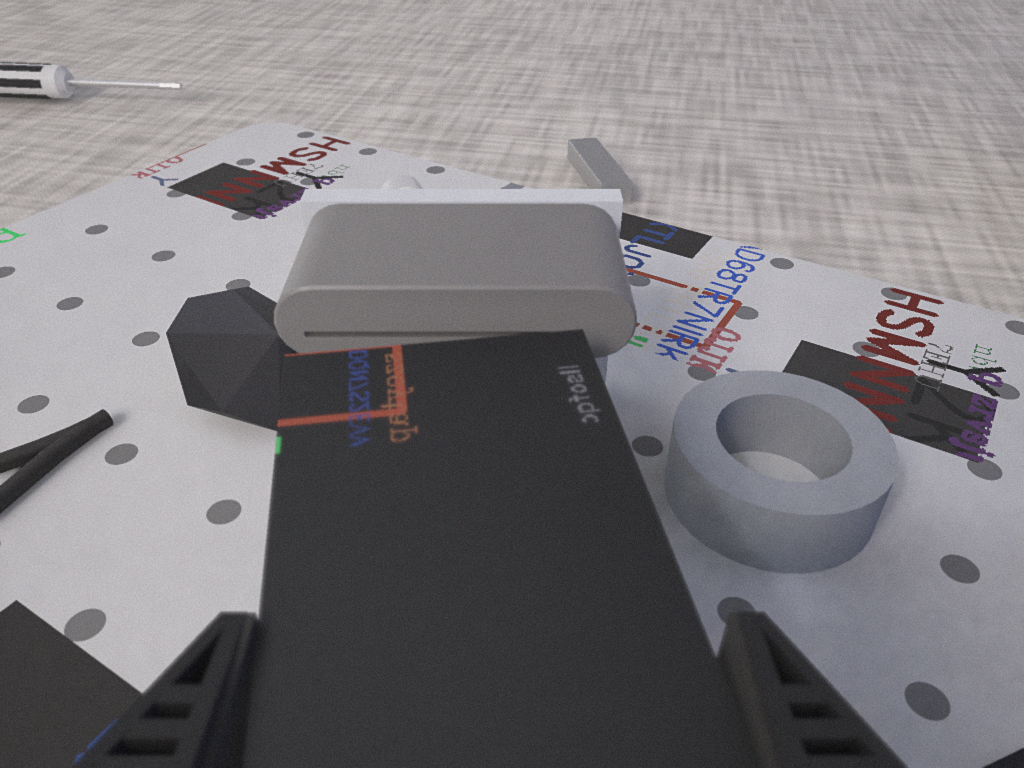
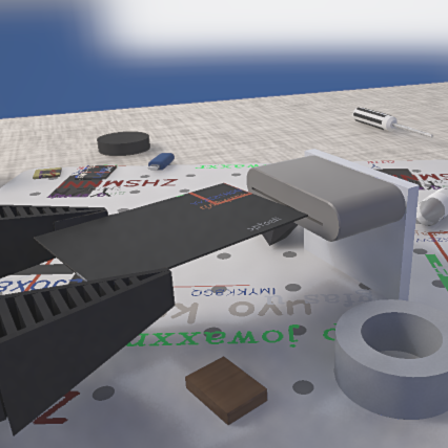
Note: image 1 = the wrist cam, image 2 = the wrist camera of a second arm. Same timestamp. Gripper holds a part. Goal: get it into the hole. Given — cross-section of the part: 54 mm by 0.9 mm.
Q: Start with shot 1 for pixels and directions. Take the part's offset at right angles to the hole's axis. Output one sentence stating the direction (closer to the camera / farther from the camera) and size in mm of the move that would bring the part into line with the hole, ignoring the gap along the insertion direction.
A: Move it 5.3 mm farther from the camera.
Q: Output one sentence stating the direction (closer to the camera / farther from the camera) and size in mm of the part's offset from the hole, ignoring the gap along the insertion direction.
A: The part is 5.3 mm closer to the camera.
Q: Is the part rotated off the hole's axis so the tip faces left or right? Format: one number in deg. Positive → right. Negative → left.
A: -9
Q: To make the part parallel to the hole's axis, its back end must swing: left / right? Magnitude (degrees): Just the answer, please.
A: 9° left
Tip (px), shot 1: [437, 343]
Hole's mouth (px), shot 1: [443, 334]
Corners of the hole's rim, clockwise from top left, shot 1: [309, 331], [577, 331], [577, 336], [310, 336]
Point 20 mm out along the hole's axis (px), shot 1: [436, 398]
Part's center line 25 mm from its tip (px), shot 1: [450, 433]
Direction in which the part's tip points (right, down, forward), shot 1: [-0.15, -0.61, 0.78]
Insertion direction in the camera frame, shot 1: [0.00, -0.61, 0.79]
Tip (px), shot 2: [262, 198]
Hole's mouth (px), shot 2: [284, 204]
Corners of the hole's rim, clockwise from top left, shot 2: [253, 187], [321, 222], [321, 225], [253, 190]
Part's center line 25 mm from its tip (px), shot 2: [215, 213]
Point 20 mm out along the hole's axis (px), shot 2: [245, 214]
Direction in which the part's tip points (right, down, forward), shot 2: [0.73, -0.28, 0.62]
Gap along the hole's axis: 10.7 mm
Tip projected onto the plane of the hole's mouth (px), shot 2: [283, 193]
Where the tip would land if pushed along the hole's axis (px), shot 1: [440, 310]
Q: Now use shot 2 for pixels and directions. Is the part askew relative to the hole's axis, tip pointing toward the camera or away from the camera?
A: Away
